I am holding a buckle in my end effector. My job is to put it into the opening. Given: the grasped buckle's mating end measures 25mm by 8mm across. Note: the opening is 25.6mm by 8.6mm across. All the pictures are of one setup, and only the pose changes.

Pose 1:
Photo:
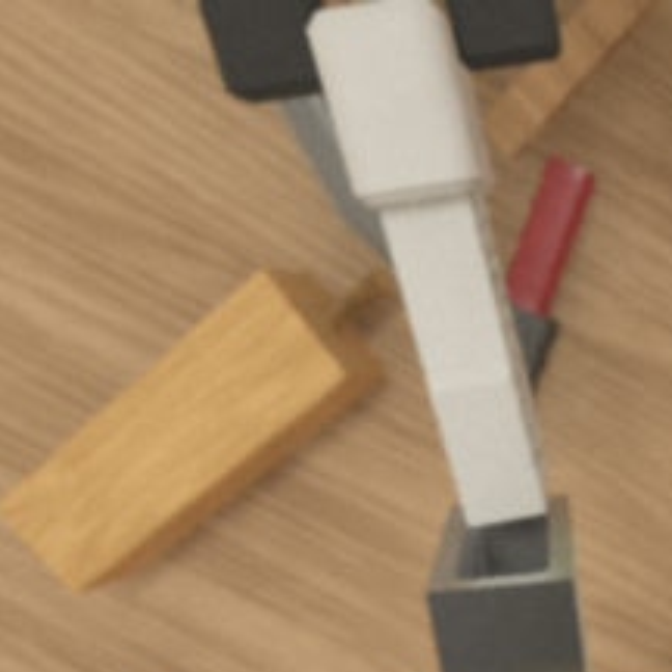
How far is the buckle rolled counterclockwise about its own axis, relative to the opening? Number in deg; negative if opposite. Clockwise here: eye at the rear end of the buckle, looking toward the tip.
0

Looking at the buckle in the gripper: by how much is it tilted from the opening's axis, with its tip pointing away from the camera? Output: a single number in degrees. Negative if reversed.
-2

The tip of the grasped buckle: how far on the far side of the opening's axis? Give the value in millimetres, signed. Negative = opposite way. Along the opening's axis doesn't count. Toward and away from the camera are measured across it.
10.8

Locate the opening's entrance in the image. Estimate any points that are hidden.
[505, 537]

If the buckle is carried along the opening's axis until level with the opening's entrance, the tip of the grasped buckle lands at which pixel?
[513, 508]

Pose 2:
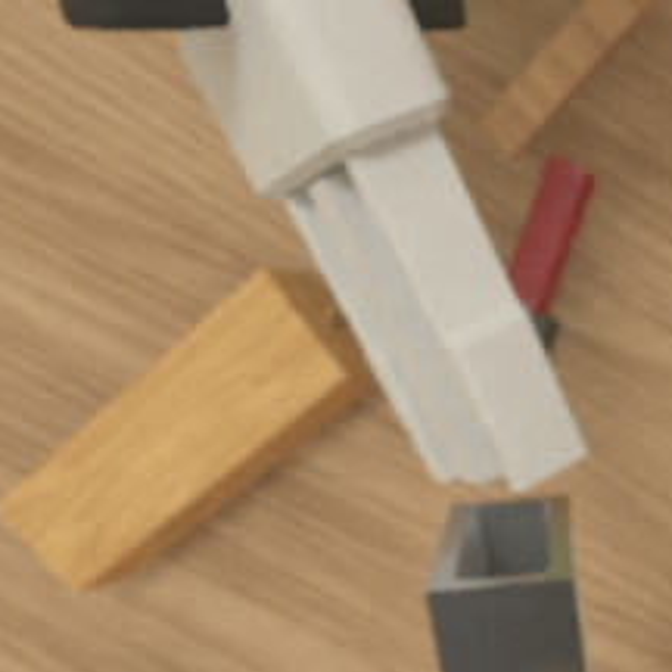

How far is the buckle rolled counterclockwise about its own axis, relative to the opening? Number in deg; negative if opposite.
27

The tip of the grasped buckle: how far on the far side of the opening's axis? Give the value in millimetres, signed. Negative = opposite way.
2.4

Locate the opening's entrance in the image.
[505, 537]

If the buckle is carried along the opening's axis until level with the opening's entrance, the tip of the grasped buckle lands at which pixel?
[516, 529]

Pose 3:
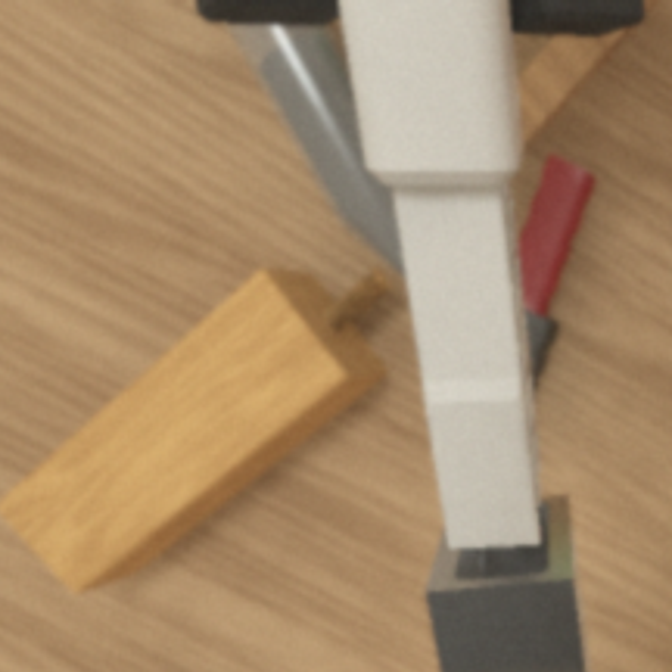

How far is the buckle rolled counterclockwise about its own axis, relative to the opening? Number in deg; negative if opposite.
0

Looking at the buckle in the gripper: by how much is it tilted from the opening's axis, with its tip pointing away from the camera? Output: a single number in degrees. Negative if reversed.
5

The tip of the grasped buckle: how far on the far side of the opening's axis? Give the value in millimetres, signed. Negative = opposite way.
-2.2

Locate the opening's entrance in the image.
[505, 537]

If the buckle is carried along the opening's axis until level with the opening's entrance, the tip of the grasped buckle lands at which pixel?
[505, 543]

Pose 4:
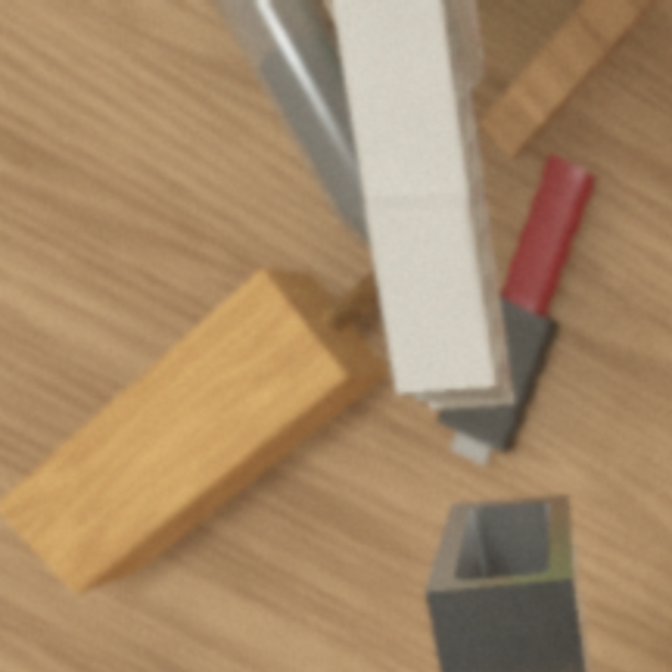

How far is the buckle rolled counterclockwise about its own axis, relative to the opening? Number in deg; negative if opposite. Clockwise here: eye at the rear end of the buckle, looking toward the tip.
0

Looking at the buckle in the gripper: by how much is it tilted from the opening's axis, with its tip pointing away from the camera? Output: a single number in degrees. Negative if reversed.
-14

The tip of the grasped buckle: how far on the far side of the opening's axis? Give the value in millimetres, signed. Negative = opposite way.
-5.1

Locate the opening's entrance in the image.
[505, 537]

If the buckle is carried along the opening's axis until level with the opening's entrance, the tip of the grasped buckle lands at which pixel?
[487, 554]

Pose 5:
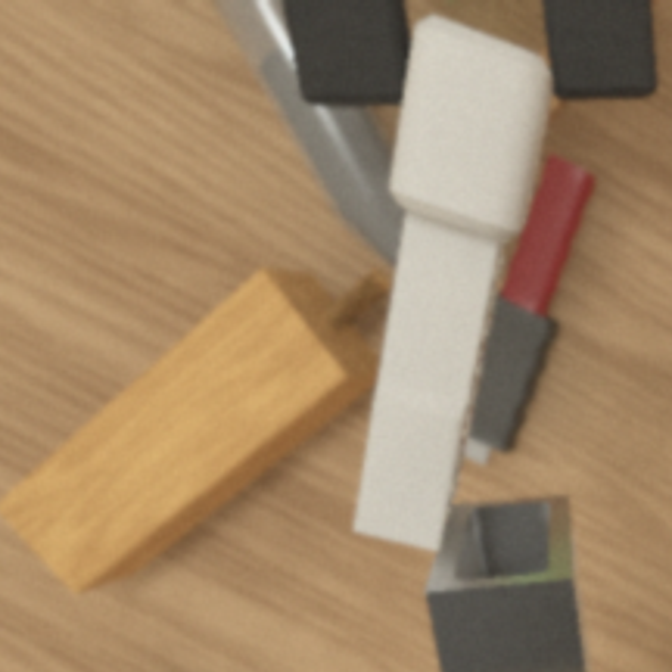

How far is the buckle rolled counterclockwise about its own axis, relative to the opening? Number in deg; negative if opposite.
0

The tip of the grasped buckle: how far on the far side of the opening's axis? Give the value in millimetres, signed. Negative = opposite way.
8.6

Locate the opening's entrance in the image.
[505, 537]

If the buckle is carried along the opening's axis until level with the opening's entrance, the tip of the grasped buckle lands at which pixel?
[412, 525]

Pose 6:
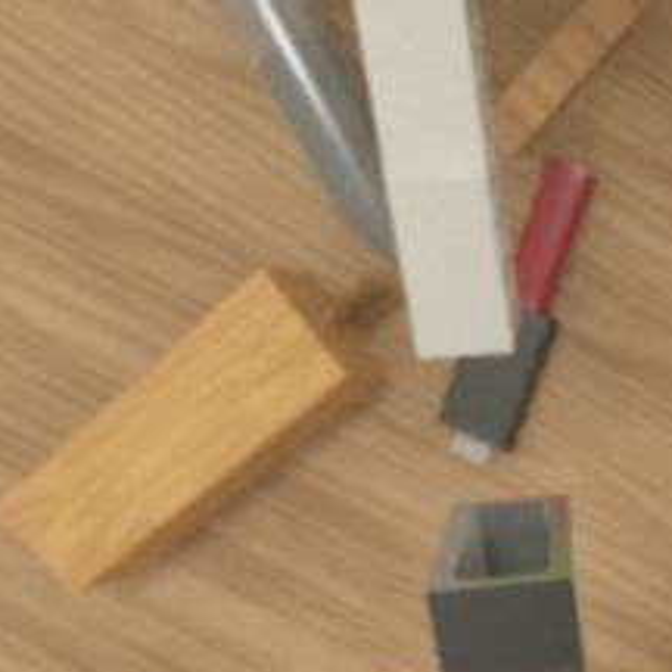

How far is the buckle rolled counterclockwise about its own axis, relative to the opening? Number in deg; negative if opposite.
0

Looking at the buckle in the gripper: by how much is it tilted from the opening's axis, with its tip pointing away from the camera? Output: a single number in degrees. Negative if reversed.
0

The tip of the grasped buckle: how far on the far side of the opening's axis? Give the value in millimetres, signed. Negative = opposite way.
0.0

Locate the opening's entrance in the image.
[505, 537]

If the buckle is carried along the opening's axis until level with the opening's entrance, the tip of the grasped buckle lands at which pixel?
[505, 537]

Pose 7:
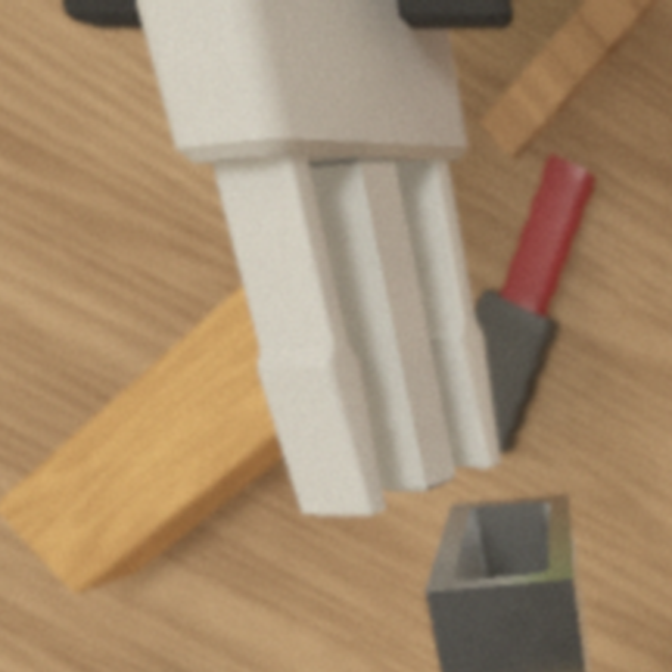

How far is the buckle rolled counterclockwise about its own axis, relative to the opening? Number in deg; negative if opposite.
-29

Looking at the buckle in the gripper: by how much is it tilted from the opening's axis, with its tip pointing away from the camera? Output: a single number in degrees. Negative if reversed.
-2

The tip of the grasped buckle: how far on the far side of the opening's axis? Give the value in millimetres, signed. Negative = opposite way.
4.9

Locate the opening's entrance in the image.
[505, 537]

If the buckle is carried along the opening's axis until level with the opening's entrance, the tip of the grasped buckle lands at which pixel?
[418, 533]

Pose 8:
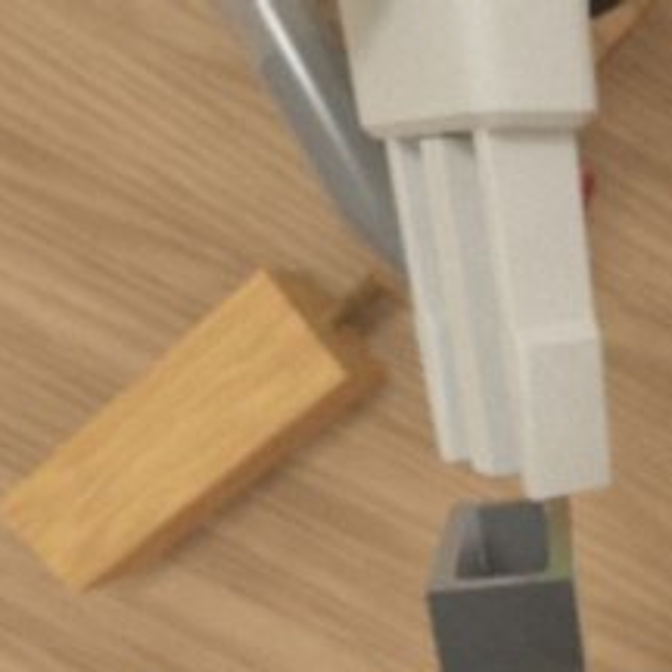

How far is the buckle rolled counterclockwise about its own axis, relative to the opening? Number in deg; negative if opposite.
26

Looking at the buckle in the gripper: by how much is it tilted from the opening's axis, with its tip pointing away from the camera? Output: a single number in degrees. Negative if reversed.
0

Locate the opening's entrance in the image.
[505, 537]

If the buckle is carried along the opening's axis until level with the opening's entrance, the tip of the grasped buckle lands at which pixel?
[532, 535]
